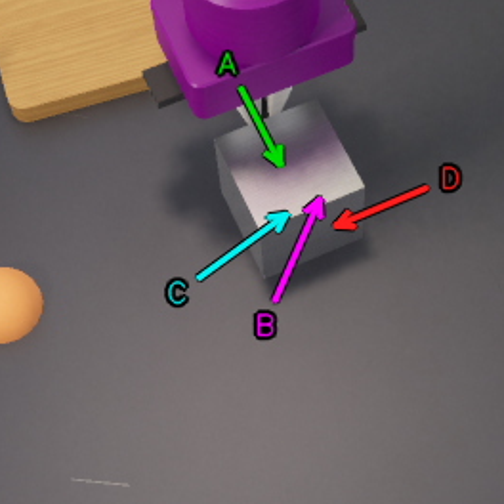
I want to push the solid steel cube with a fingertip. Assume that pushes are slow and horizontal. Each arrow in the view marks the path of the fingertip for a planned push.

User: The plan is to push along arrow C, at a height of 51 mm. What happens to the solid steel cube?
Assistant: It slides, and turns counterclockwise by about 20° (seen from above).
